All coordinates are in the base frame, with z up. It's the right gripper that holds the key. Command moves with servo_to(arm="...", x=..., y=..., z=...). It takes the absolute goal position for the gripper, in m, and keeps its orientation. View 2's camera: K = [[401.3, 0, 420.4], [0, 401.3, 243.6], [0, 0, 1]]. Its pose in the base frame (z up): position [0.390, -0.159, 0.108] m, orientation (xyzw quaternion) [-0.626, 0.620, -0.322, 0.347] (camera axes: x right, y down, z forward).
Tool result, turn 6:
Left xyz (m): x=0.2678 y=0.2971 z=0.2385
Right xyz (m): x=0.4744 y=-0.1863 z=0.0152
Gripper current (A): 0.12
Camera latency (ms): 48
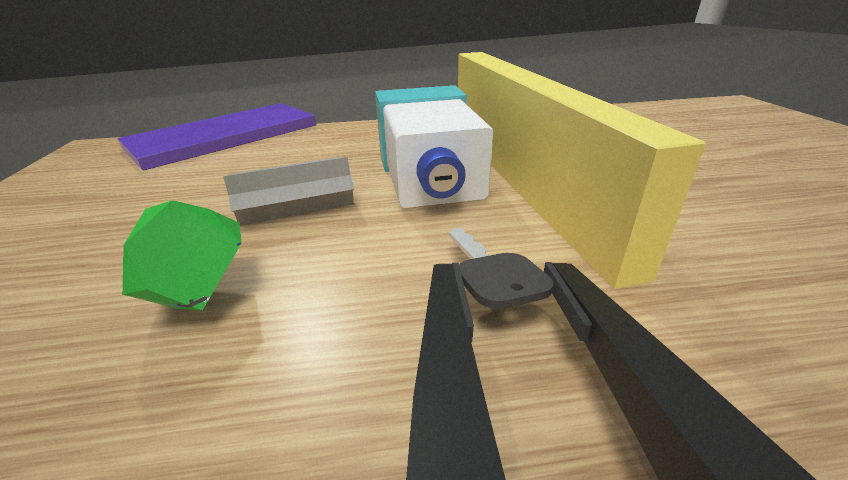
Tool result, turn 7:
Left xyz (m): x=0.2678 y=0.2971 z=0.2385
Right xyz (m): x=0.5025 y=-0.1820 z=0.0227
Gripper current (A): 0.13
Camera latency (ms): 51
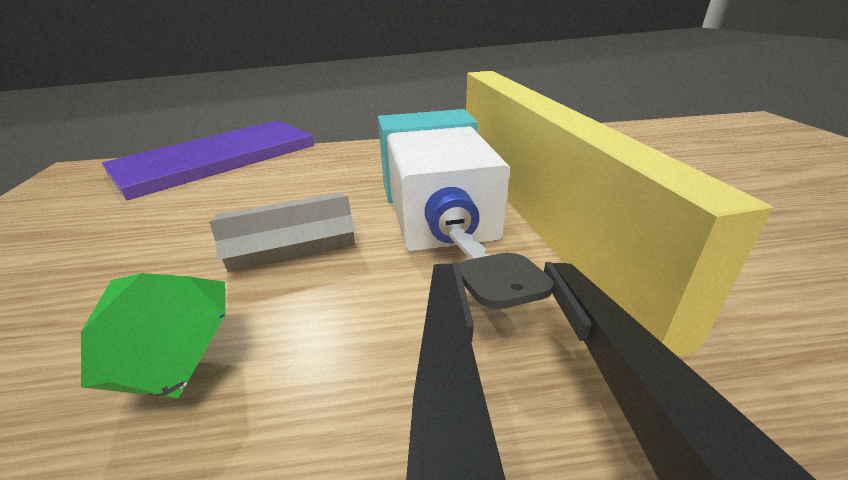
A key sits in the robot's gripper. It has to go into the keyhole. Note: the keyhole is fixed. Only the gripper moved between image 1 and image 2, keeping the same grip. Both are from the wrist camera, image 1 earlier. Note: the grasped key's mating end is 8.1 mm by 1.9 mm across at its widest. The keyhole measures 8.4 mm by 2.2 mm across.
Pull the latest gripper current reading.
0.13 A

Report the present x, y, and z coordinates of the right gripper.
x=0.5025 y=-0.1820 z=0.0227
